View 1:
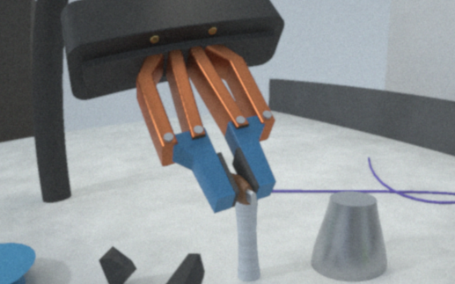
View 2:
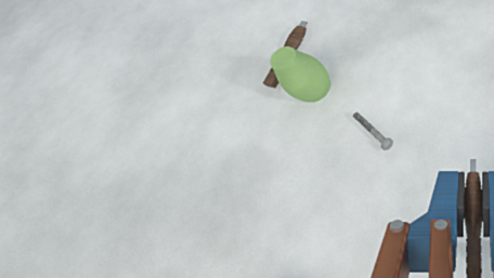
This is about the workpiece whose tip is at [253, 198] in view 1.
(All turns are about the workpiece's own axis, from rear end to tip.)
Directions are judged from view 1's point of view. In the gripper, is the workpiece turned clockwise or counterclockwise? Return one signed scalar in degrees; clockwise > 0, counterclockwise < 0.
0
